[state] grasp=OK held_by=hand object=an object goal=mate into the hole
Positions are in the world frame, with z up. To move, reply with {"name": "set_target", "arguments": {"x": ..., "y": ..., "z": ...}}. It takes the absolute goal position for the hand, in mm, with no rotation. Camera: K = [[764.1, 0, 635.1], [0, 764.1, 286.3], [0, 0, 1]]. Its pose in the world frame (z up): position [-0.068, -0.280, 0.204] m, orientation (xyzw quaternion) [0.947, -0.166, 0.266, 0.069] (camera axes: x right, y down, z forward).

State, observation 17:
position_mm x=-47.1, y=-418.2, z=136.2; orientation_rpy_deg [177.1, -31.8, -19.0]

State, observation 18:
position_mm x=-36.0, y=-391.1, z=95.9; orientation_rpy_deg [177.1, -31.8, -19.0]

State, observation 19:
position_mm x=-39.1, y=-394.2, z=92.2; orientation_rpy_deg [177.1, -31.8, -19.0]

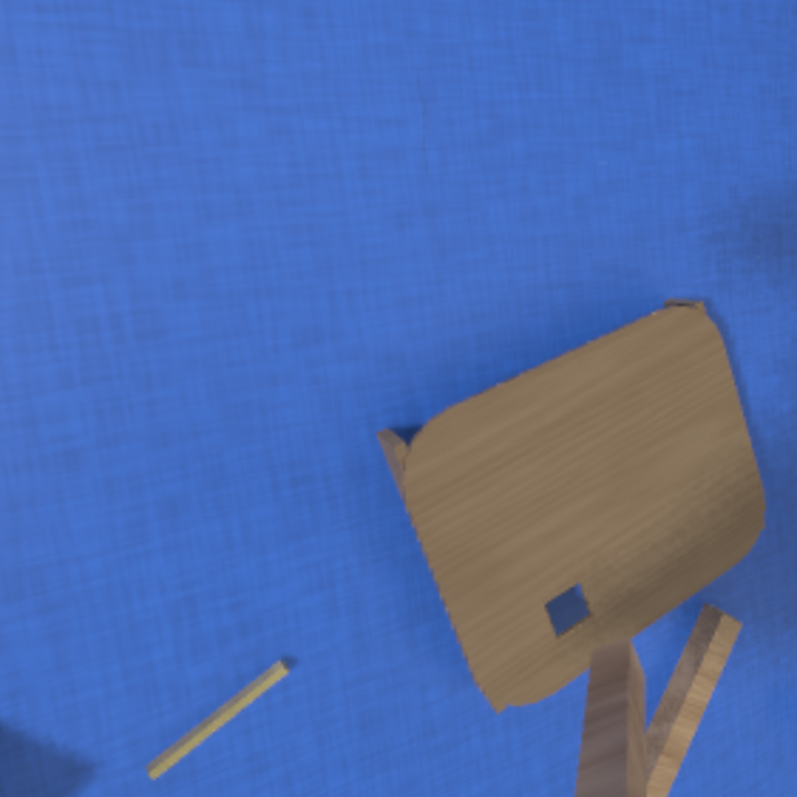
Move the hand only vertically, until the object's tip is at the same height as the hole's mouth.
{"name": "set_target", "arguments": {"x": -39.1, "y": -394.2, "z": 64.7}}
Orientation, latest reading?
[177.1, -31.8, -19.0]
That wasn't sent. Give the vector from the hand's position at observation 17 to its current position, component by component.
x=8.0, y=24.0, z=-44.0
